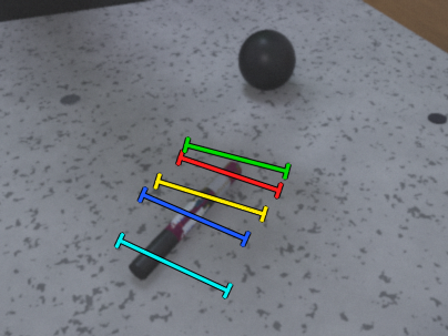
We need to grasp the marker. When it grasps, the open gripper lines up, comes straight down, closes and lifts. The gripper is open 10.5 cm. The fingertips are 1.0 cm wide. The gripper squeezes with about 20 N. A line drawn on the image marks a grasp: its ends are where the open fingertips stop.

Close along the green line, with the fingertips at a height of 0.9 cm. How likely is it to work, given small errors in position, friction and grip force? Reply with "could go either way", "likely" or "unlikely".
unlikely
